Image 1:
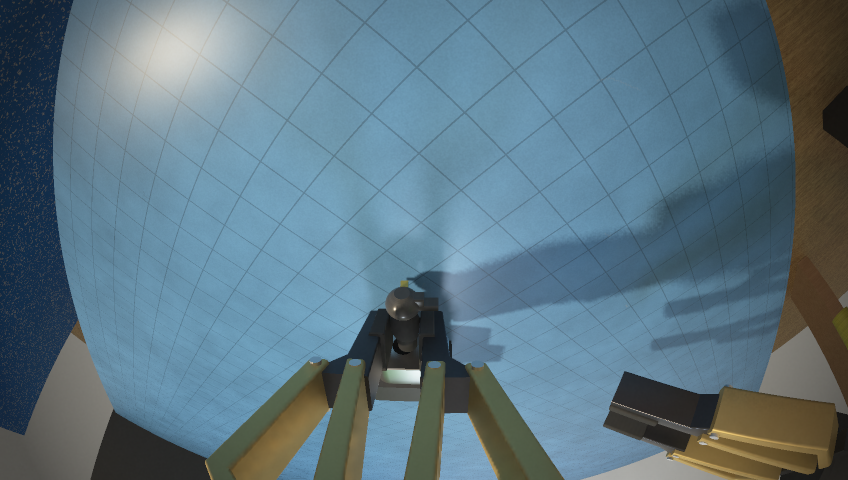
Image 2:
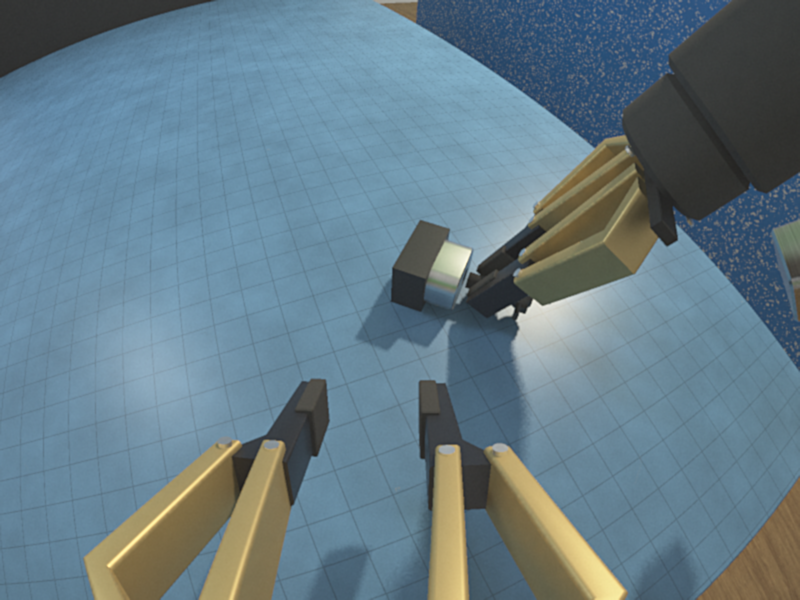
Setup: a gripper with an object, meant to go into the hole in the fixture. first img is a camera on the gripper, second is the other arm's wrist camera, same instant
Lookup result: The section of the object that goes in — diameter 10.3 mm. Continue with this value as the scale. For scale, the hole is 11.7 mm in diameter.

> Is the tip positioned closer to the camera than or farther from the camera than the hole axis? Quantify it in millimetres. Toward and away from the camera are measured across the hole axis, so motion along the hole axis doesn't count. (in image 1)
closer, 1.2 mm

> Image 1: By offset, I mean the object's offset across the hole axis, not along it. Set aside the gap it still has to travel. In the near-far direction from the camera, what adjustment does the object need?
Move it farther from the camera.

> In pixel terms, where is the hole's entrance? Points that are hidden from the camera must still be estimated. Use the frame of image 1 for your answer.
(403, 345)

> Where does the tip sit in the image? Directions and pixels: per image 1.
(407, 344)

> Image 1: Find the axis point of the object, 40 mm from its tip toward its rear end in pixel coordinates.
(402, 295)

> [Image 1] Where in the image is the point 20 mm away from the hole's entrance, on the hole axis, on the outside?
(400, 324)

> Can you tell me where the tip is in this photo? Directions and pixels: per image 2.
(467, 279)

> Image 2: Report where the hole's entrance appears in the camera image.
(464, 276)

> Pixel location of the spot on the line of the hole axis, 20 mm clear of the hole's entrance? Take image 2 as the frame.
(495, 286)

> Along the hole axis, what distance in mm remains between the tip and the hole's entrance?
2.5 mm

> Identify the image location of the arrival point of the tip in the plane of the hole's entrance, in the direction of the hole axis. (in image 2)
(463, 278)

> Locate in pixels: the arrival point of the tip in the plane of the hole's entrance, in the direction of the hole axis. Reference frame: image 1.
(408, 346)

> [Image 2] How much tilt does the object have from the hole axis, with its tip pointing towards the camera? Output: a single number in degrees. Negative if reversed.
0
